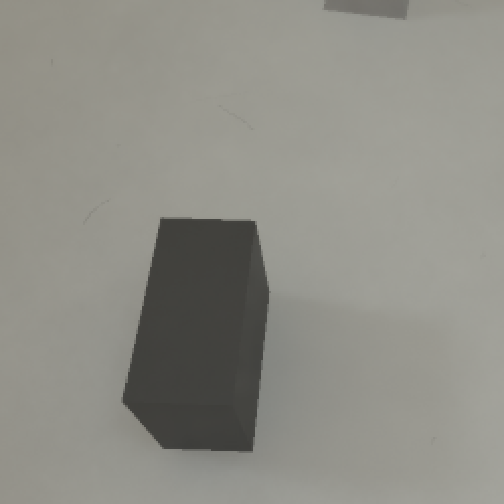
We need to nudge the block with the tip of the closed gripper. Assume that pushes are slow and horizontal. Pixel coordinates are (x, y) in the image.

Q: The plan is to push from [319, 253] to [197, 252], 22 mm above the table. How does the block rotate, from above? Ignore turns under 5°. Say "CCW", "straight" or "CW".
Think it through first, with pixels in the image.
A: In the image, it goes mostly left.
The center of mass is at [208, 337]. Projected to the push's height, it's at [206, 333].
The push's line passes above the center of mass.
Pushing left, above the center of mass, turns it counterclockwise.
Answer: CCW
